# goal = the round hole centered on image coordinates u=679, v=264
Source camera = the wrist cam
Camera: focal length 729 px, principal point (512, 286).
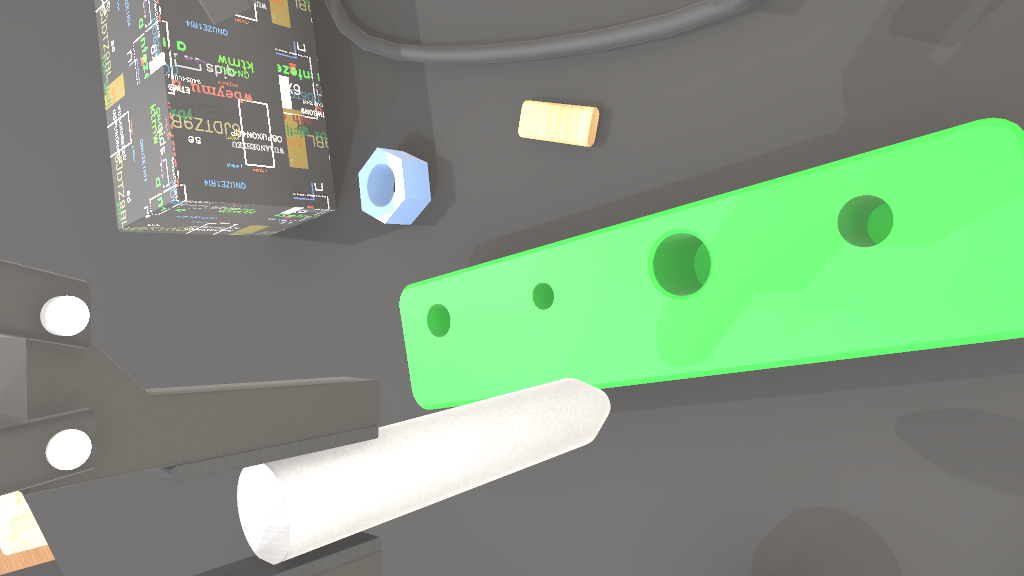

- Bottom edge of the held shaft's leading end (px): (600, 420)
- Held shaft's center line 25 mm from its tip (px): (528, 426)
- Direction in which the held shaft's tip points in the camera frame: [0.67, -0.07, 0.74]
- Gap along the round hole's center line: 21.9 mm
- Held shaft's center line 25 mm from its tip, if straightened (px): (532, 422)
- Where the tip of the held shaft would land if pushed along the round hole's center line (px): (643, 391)
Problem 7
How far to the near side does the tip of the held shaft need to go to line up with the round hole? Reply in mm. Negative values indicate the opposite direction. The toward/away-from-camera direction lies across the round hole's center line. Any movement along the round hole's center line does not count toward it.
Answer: 16.4
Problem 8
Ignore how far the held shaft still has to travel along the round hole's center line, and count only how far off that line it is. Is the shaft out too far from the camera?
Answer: Yes
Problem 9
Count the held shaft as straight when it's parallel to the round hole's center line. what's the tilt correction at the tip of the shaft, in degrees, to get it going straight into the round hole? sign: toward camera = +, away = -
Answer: -2.9°
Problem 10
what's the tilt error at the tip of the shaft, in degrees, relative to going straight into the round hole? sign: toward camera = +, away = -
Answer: +2.9°
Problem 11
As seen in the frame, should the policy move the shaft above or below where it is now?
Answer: Above
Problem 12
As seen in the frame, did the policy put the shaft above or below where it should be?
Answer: Below
